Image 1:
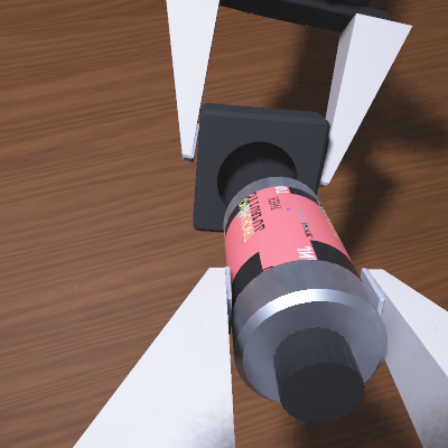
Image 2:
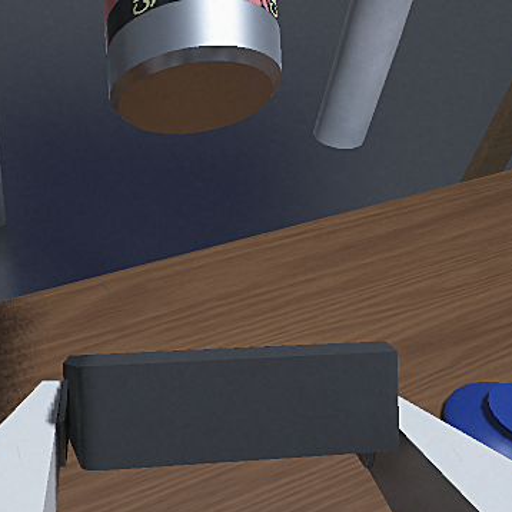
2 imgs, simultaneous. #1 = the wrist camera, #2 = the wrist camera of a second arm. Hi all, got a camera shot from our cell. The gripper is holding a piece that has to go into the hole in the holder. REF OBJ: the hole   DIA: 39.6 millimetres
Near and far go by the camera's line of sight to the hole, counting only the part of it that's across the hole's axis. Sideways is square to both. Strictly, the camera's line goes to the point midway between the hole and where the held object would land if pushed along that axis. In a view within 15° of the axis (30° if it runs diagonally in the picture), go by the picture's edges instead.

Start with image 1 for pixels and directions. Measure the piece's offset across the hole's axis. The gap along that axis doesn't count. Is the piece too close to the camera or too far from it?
Too close

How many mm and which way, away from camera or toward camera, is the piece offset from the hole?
2 mm toward the camera.

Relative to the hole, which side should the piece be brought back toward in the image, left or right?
Left

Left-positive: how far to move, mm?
1 mm

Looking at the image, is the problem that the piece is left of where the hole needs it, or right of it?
It's right of it.

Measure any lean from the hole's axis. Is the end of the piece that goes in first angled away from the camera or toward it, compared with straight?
toward

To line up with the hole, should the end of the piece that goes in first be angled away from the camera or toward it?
away
